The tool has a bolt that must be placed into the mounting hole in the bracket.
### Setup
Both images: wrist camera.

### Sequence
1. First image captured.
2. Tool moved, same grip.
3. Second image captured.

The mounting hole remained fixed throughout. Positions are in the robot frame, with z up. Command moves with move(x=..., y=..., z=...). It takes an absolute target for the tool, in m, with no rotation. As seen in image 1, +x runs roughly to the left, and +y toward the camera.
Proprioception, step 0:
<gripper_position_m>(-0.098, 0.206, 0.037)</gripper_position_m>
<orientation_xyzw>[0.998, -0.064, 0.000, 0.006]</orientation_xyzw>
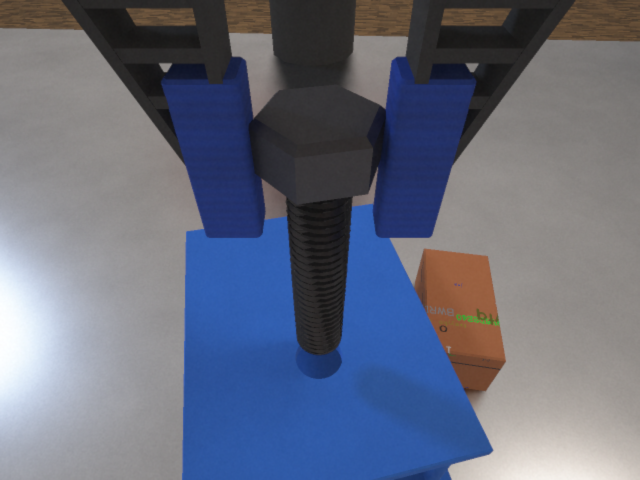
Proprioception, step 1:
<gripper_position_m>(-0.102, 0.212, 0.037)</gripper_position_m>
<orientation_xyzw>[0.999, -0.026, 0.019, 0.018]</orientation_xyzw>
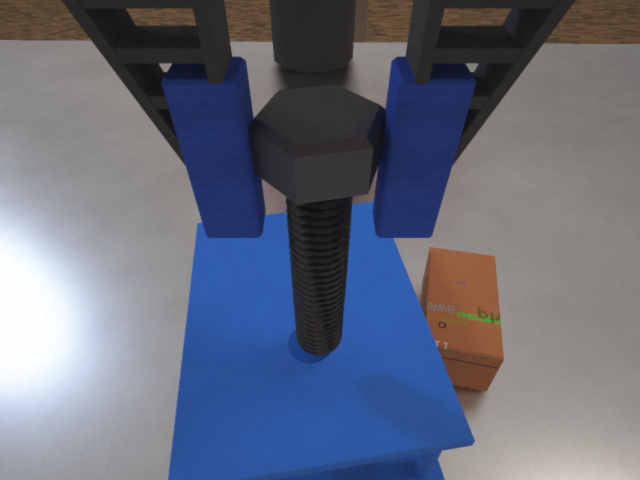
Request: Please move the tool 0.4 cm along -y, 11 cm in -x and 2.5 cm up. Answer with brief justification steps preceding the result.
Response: Now at (-0.102, 0.212, 0.037)
Move by (-0.110, -0.004, 0.025)
x: -0.102 - 0.110 = -0.212
y: 0.212 - 0.004 = 0.208
z: 0.037 + 0.025 = 0.062
=> move(x=-0.212, y=0.208, z=0.062)

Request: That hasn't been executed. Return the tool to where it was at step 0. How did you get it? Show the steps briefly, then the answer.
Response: Now at (-0.102, 0.212, 0.037)
Move by (0.004, -0.006, 0.000)
x: -0.102 + 0.004 = -0.098
y: 0.212 - 0.006 = 0.206
z: 0.037 + 0.000 = 0.037
=> move(x=-0.098, y=0.206, z=0.037)
